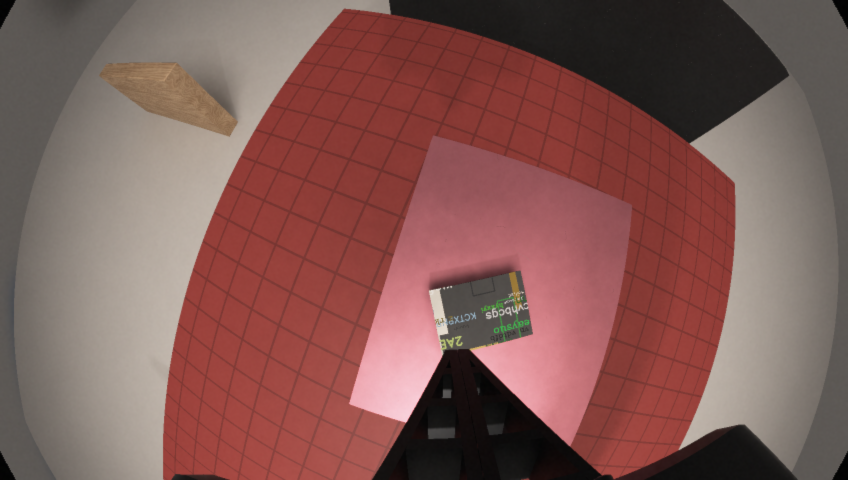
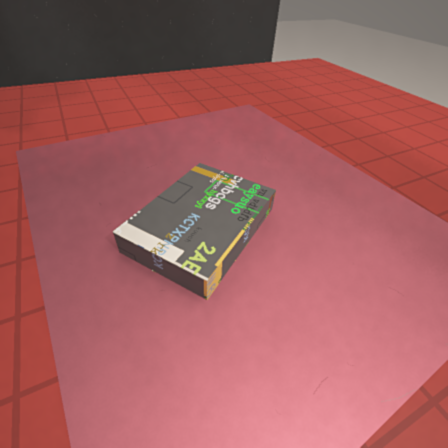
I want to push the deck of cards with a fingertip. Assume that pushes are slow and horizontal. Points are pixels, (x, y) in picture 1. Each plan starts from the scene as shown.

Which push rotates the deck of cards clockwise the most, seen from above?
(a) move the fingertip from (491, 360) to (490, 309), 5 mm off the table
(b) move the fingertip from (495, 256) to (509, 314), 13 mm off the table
(b)

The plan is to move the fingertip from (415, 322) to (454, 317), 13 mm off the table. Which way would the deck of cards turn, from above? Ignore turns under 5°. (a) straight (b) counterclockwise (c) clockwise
a

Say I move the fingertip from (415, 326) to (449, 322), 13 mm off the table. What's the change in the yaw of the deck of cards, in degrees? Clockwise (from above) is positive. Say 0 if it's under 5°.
0

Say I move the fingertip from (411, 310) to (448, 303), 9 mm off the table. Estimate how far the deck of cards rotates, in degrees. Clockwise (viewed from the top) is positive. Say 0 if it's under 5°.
6

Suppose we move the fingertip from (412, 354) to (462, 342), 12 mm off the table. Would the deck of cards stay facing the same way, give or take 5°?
No.

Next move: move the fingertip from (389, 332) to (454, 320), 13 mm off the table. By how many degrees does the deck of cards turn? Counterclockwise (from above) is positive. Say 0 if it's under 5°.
0

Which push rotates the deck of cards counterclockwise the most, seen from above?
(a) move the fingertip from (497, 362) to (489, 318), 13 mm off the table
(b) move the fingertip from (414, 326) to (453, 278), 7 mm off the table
(a)

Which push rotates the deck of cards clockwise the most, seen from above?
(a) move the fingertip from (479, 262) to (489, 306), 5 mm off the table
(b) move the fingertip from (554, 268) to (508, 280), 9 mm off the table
(a)
